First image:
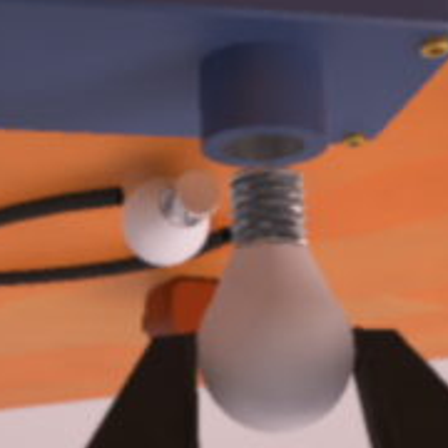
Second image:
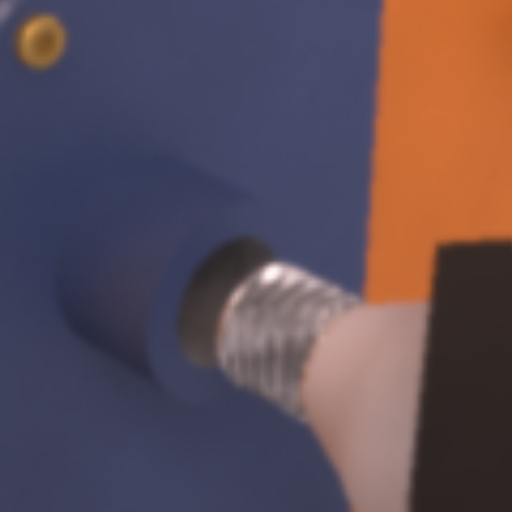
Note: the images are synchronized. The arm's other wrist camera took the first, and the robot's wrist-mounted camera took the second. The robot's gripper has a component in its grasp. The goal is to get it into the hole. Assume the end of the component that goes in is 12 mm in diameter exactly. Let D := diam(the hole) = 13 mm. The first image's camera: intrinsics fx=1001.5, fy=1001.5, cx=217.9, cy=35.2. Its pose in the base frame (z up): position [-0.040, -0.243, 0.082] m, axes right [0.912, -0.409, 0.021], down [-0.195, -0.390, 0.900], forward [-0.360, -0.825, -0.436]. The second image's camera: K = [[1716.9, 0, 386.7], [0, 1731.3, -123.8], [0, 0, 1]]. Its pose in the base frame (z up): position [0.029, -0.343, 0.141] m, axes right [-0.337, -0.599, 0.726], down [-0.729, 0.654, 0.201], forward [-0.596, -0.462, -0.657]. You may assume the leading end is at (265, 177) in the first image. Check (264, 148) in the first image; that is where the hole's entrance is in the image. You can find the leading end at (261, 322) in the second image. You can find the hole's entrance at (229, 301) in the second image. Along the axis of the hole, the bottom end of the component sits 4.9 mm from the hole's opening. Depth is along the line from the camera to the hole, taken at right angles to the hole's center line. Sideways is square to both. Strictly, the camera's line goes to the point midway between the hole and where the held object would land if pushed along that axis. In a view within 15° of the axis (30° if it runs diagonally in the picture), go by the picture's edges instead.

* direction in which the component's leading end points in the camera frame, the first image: [-0.03, -0.90, 0.44]
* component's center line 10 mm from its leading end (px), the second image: (335, 362)
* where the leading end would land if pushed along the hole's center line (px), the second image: (227, 303)
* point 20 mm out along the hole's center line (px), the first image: (269, 274)
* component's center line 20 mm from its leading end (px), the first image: (272, 307)
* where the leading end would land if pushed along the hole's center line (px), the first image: (264, 147)
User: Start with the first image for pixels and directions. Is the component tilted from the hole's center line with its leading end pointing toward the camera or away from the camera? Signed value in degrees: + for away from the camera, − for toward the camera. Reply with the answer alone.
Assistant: -0.1
